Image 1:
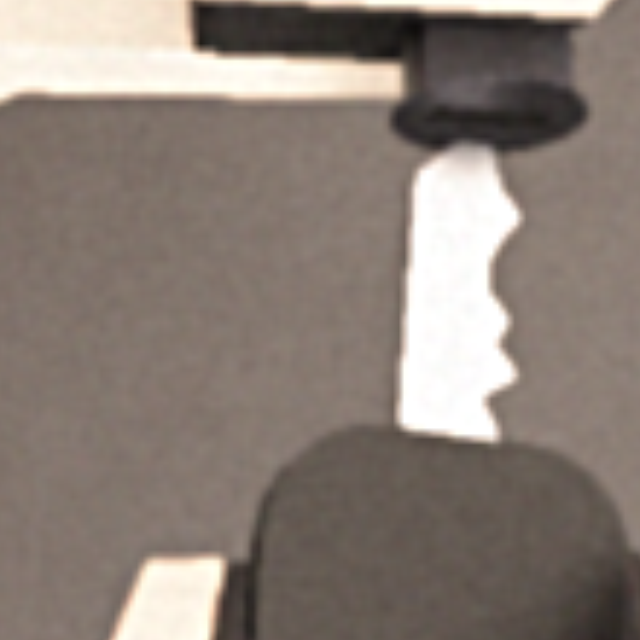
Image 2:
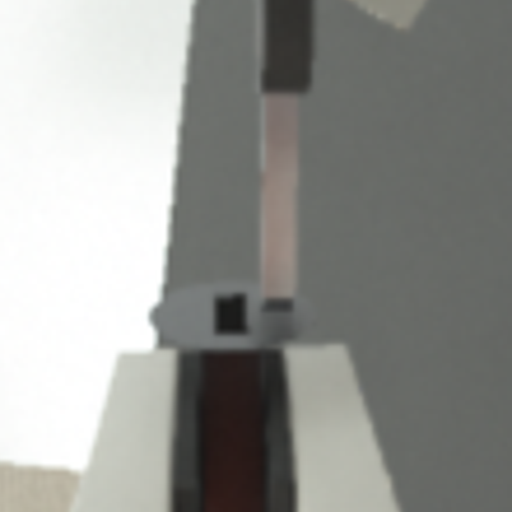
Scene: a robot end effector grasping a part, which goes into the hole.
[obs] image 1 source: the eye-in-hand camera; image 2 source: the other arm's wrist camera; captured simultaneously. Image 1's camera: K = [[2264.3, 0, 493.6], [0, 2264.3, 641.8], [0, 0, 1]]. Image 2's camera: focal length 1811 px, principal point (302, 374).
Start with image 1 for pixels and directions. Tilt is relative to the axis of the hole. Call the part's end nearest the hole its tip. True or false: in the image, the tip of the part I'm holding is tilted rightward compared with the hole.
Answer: True
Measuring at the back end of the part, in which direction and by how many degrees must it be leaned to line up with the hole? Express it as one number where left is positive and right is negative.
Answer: -6°
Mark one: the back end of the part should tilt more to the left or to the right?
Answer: right
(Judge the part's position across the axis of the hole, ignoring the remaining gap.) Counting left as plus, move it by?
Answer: -1.5 mm
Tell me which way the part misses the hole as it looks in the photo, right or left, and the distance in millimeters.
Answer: Left, 1.5 millimeters
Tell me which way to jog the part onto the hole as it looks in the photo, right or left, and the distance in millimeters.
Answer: Right, 1.5 millimeters
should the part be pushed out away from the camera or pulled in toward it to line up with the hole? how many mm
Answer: pulled in toward the camera, 3.6 mm
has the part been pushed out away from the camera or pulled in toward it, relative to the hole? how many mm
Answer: pushed out away from the camera, 3.6 mm
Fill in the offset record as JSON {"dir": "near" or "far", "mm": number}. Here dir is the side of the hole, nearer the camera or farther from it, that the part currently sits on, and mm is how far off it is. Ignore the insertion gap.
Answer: {"dir": "far", "mm": 3.6}
